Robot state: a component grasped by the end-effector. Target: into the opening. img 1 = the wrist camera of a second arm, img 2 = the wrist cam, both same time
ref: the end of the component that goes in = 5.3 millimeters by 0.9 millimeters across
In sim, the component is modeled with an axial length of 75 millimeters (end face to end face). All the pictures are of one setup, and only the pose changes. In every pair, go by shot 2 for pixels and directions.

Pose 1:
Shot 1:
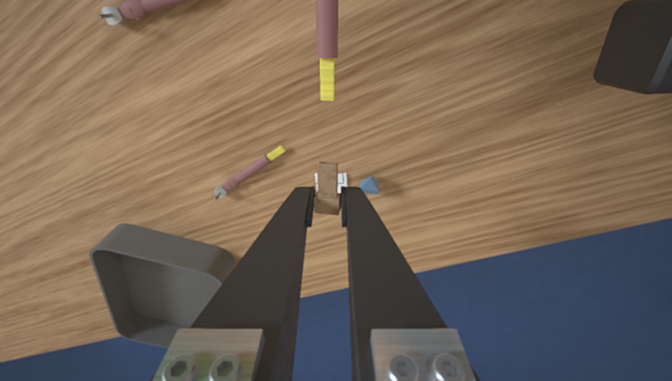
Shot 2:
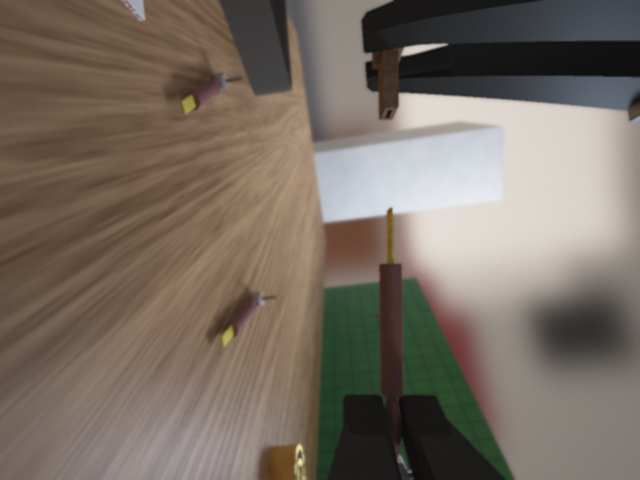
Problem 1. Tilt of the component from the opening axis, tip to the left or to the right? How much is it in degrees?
0°
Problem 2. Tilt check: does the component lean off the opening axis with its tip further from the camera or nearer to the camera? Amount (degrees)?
0°
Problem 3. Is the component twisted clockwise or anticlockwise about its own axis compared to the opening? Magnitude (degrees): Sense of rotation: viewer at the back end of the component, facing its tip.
0°
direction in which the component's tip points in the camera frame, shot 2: [0.00, -1.00, 0.08]
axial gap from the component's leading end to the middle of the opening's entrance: 26.1 mm

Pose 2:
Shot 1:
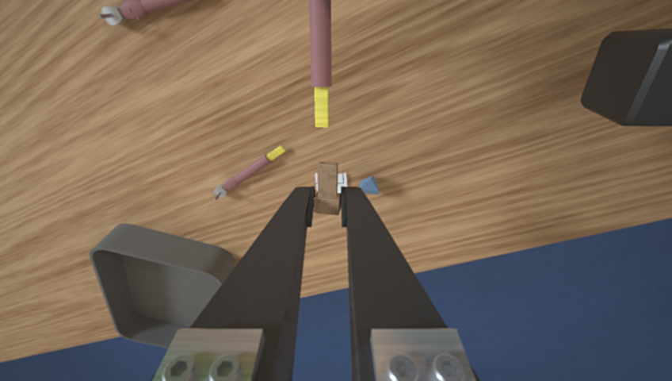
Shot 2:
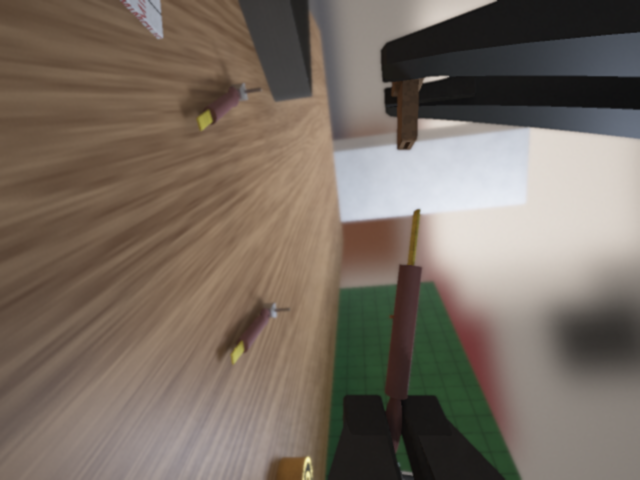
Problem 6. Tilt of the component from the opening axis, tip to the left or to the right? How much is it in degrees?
5° right
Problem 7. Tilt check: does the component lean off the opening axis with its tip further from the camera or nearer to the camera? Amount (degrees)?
0°
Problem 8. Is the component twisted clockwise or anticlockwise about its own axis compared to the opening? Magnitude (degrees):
2° clockwise
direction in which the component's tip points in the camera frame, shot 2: [0.12, -0.99, 0.04]
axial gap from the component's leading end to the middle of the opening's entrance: 16.6 mm

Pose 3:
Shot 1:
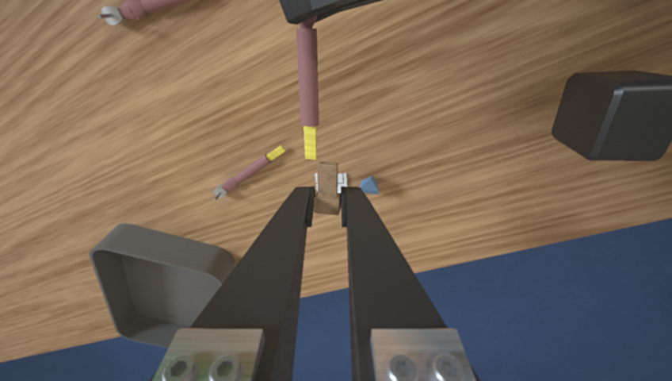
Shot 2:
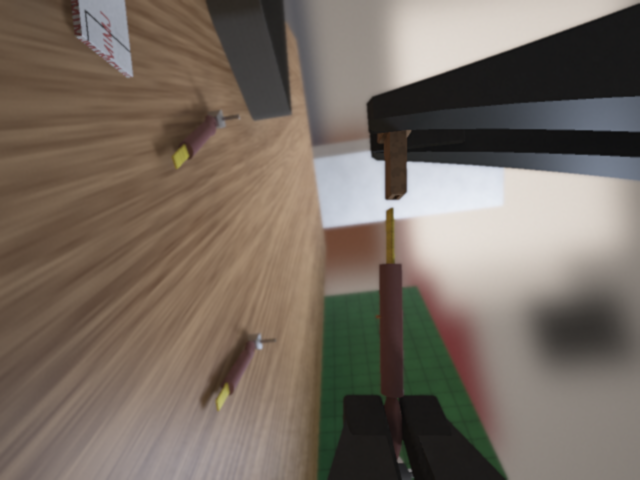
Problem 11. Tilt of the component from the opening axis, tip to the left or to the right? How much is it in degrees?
0°
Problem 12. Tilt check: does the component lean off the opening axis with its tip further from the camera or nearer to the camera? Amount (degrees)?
0°
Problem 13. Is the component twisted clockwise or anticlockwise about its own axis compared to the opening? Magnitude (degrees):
7° clockwise
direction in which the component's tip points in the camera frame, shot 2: [0.00, -1.00, 0.08]
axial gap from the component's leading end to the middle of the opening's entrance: 1.5 mm

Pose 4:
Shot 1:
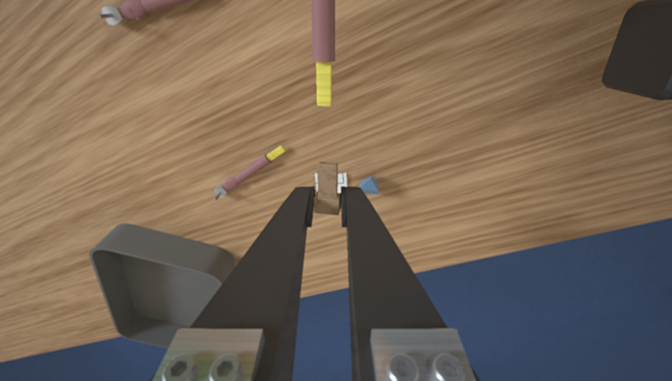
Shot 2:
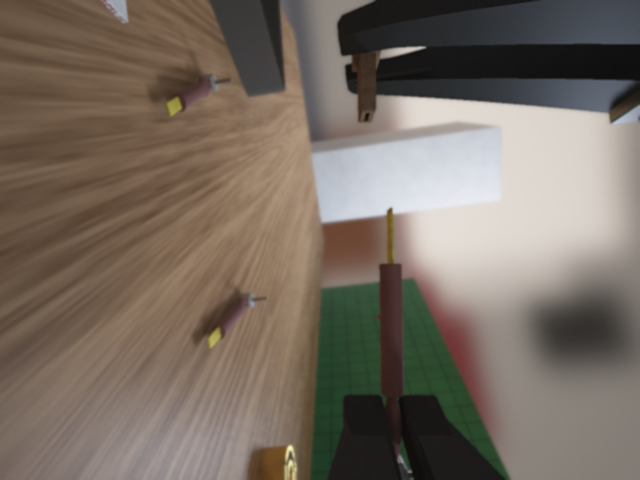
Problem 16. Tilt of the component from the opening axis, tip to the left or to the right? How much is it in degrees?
0°
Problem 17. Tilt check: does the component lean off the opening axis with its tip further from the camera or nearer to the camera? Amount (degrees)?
0°
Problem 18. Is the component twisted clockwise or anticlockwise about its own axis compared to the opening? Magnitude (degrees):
0°
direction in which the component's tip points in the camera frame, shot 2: [0.00, -1.00, 0.08]
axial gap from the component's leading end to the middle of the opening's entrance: 25.3 mm
